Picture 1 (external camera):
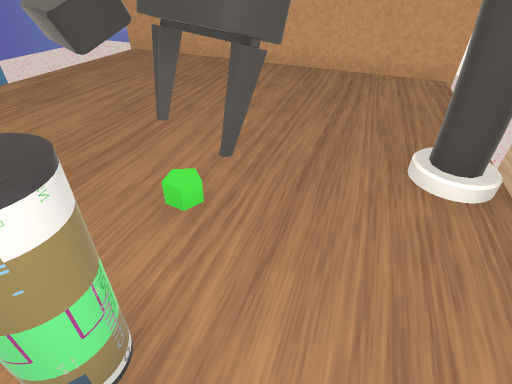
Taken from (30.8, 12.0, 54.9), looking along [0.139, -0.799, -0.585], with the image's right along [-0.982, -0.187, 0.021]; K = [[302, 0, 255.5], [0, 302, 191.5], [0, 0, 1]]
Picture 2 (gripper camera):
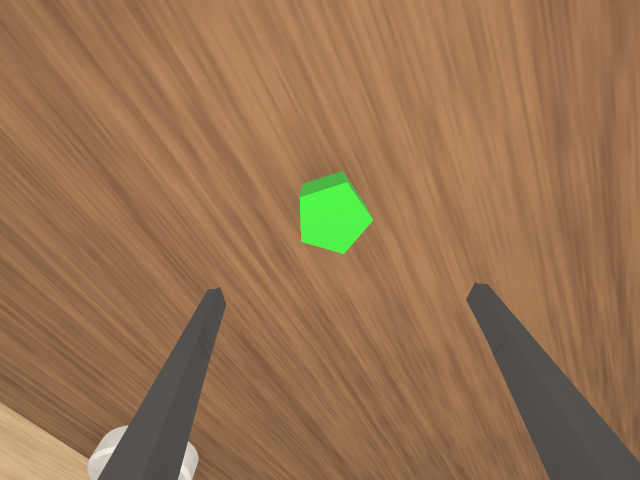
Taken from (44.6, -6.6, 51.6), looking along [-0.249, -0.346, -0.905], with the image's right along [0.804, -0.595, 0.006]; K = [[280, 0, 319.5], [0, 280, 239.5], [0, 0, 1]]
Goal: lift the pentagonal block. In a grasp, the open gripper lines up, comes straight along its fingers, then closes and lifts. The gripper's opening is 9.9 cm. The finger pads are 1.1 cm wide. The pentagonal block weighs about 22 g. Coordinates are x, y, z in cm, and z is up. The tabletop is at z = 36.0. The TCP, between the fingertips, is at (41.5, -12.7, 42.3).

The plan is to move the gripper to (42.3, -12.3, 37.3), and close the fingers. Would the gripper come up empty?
No
